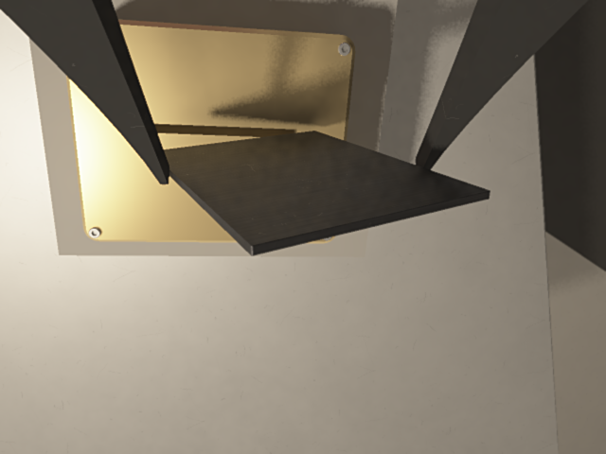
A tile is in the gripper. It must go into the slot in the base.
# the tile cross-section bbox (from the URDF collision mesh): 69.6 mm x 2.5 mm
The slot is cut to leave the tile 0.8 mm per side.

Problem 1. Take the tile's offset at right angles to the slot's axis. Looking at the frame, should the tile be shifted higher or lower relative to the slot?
Higher
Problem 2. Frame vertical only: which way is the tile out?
Toward the bottom
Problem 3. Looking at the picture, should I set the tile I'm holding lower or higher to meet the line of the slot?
higher
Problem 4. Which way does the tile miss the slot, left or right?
right
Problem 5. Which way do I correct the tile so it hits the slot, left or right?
left
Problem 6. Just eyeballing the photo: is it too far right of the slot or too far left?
It's too far right.
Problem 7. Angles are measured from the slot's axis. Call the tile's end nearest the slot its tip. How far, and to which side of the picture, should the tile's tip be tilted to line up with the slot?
22° to the right
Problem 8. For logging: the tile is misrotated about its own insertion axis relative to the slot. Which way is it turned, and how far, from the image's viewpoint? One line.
counterclockwise 5 degrees
